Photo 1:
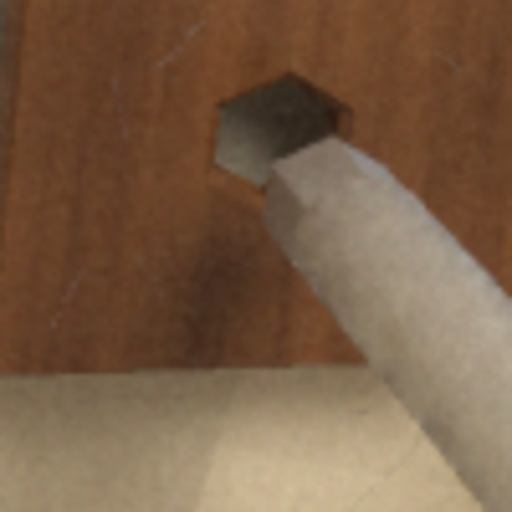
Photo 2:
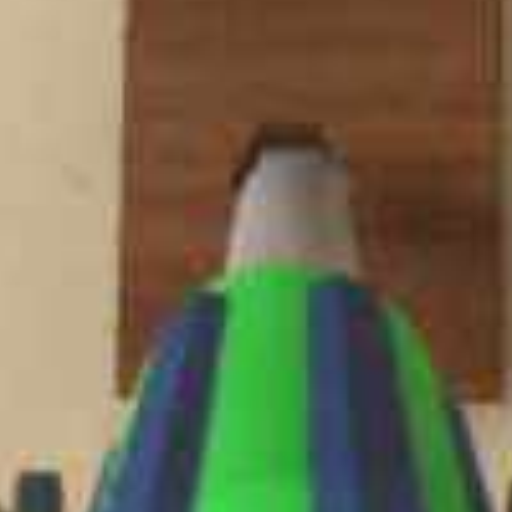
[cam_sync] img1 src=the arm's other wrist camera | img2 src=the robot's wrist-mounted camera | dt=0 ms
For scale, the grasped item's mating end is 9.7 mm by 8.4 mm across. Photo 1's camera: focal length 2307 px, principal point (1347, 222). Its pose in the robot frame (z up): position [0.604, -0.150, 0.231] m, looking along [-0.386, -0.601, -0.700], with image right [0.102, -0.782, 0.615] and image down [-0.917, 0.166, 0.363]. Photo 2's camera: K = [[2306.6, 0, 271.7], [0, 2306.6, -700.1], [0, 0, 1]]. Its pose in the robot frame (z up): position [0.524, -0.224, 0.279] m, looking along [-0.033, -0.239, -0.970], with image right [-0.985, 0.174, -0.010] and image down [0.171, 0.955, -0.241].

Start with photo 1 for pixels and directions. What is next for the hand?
It's lined up and straight, so slide it straight in.
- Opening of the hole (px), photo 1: (281, 144)
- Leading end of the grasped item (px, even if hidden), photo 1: (322, 192)
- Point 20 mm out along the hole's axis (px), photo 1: (359, 235)
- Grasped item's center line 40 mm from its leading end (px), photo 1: (507, 410)
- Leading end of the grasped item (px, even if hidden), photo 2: (293, 198)
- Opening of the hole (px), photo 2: (293, 182)
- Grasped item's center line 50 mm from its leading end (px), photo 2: (291, 300)
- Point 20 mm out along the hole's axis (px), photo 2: (293, 212)
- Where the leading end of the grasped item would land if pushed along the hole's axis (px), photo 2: (293, 182)
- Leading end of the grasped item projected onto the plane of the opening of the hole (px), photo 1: (280, 144)
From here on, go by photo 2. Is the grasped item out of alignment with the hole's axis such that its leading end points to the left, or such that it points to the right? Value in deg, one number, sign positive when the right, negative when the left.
0
